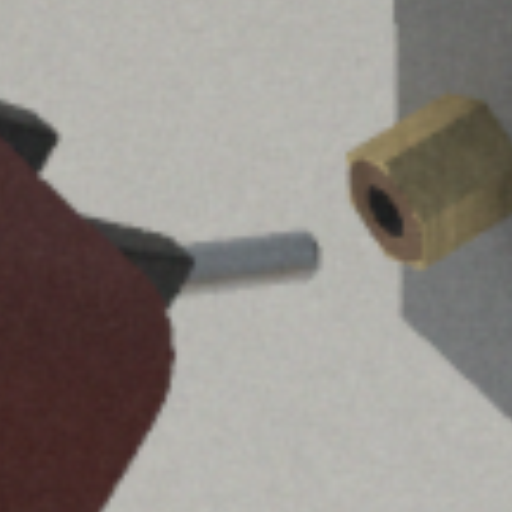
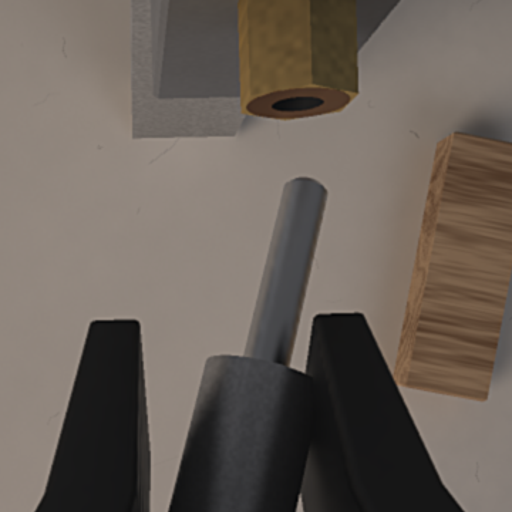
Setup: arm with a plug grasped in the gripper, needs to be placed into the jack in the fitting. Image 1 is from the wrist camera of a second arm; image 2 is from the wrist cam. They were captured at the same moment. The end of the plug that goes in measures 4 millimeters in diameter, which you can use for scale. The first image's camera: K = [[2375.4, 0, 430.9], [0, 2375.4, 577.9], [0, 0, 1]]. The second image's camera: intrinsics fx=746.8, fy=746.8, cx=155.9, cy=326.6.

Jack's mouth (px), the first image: [385, 211]
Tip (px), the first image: [313, 254]
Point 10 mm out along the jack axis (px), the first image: [285, 273]
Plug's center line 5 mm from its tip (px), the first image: [253, 261]
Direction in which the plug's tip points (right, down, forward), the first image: [0.90, -0.17, 0.40]
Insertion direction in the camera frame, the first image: [0.77, -0.53, 0.35]
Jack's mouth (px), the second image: [297, 103]
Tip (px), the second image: [307, 184]
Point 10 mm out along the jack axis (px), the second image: [300, 213]
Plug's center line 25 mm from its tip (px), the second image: [244, 455]
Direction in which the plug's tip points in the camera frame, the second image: [0.26, -0.93, 0.25]
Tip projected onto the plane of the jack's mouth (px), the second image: [304, 100]
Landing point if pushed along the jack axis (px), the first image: [388, 207]
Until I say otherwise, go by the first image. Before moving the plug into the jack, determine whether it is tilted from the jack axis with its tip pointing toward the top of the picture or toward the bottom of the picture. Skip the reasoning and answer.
Down
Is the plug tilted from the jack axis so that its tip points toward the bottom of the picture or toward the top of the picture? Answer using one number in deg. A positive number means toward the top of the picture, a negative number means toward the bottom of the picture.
-22.2
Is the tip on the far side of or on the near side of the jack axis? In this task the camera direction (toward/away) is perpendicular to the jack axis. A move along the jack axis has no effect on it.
Near side
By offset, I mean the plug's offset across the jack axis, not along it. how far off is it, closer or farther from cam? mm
closer, 1 mm
